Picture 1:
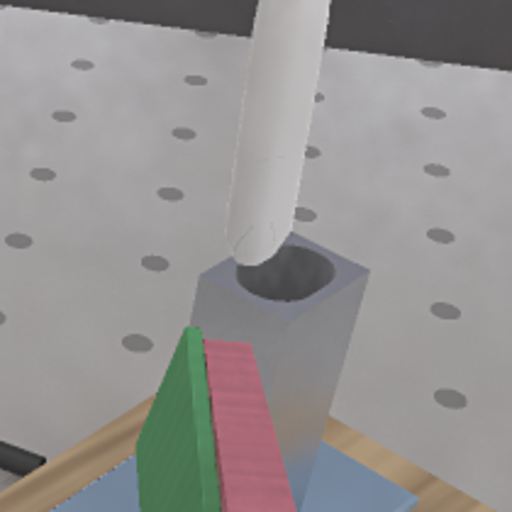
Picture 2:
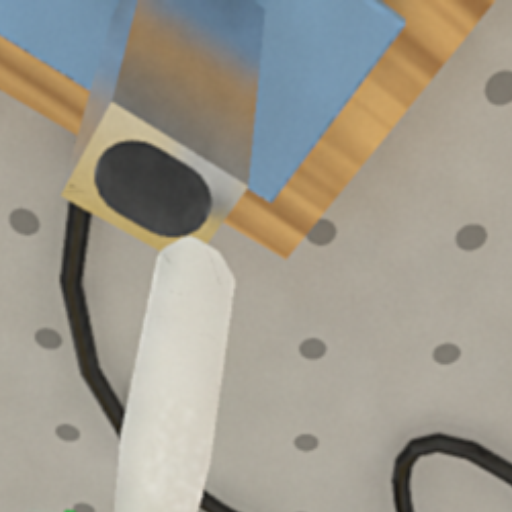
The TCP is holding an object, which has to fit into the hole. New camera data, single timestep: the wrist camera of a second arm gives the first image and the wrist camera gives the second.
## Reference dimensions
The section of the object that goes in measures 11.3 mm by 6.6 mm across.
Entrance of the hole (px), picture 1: [285, 272]
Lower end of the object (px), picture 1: [254, 255]
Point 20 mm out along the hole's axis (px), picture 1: [314, 155]
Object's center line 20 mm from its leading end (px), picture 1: [274, 129]
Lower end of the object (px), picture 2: [199, 253]
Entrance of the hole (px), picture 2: [153, 190]
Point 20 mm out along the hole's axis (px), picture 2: [136, 282]
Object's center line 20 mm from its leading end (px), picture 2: [181, 357]
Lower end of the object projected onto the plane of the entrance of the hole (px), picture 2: [203, 226]
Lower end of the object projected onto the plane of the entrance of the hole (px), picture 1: [246, 290]
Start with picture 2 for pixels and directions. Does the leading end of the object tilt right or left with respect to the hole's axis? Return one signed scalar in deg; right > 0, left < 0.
1
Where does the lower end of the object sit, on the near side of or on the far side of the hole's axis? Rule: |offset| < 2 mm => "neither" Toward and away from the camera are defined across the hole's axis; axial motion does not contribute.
Far side
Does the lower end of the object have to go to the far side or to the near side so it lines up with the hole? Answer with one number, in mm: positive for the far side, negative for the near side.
-3.9
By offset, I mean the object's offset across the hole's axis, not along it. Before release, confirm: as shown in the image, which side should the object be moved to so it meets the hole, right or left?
Left
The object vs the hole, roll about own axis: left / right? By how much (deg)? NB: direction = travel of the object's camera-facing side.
1 degree right
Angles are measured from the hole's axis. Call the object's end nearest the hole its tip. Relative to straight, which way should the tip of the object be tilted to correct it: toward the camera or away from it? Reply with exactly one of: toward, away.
away
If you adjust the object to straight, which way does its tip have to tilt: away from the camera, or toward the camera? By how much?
Away from the camera, 3 degrees
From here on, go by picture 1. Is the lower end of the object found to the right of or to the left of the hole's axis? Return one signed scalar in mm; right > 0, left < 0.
-4.9
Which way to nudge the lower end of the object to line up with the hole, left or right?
Right
